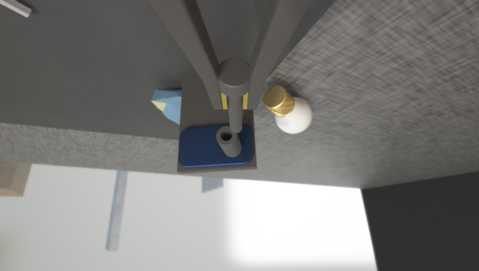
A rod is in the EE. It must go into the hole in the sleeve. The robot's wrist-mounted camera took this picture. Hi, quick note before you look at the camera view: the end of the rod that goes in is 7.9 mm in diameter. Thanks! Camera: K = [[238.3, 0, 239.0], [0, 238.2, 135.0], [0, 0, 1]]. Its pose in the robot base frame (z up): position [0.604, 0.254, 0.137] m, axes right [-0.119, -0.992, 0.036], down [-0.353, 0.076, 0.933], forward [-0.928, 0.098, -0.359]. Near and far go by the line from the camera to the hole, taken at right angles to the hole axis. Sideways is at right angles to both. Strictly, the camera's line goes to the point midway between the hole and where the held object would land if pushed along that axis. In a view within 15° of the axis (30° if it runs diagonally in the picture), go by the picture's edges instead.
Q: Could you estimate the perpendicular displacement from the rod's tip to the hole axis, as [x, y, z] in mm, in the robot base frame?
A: [0.0, 8.7, 0.1]
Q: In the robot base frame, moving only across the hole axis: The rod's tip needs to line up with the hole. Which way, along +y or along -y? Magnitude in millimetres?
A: +y, 8.7 mm
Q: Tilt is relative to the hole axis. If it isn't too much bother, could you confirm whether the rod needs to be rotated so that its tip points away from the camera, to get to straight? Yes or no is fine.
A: No
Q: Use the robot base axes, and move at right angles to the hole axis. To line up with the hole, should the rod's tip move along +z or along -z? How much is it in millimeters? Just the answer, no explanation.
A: +z, 0.1 mm
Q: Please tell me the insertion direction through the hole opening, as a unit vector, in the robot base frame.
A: [-1.00, 0.00, 0.00]
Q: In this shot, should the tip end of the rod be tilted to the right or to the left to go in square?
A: It should be tilted to the right.
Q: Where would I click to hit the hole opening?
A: x=226, y=135
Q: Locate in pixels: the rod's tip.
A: x=236, y=127
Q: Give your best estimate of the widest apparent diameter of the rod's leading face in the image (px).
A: 12 px
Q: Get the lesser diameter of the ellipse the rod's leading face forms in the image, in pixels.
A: 11 px
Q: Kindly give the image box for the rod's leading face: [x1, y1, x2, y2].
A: [230, 122, 242, 133]
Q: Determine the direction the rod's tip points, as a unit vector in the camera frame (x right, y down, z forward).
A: [0.00, 0.35, 0.94]
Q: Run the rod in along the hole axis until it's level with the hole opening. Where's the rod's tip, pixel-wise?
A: x=238, y=134
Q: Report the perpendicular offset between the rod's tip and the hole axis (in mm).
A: 8.7 mm
